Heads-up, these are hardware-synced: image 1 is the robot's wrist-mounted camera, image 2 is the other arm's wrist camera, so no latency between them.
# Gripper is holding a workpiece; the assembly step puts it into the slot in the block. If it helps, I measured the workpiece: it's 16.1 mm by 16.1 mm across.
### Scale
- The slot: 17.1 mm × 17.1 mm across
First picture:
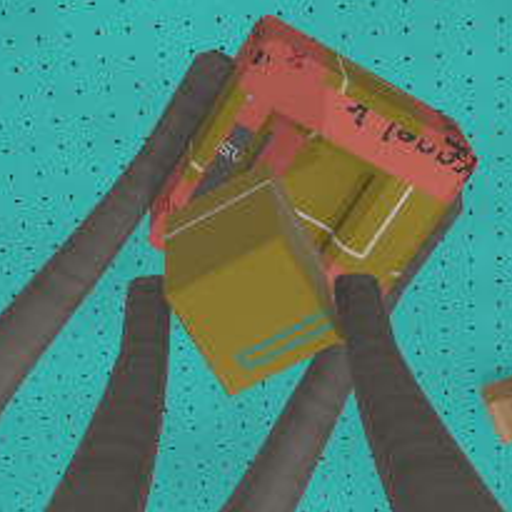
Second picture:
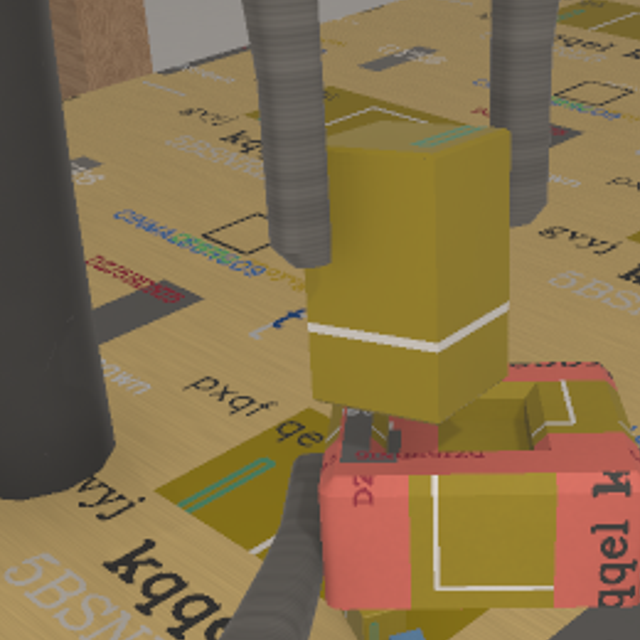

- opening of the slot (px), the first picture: (295, 200)
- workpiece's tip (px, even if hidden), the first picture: (243, 233)
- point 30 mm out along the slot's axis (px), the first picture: (313, 291)
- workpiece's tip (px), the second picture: (411, 390)
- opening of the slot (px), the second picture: (457, 415)
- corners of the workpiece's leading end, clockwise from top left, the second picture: (318, 401), (389, 360), (502, 380), (437, 425)
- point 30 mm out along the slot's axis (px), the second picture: (456, 160)
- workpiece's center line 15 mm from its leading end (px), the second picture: (408, 260)
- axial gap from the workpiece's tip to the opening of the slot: 5.8 mm
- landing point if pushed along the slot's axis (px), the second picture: (413, 437)
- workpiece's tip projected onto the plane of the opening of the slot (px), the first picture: (241, 217)
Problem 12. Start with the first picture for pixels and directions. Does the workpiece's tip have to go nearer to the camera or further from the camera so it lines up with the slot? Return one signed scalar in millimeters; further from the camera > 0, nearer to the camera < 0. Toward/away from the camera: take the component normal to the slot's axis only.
-1.4
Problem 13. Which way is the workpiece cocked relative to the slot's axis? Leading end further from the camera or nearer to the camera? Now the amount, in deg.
1 deg further
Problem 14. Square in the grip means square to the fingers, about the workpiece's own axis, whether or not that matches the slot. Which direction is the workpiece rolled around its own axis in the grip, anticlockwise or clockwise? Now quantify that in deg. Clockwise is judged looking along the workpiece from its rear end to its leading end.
29 deg anticlockwise
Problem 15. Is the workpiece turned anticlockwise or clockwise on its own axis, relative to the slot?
clockwise
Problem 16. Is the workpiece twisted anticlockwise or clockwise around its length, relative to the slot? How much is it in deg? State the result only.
30 deg clockwise
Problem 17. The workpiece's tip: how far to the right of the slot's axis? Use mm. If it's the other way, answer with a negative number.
-8.0
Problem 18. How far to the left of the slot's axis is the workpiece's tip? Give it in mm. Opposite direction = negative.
+8.0
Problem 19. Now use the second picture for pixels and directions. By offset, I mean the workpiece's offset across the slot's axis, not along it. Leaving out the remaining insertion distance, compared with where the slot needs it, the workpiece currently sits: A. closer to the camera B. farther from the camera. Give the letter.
A
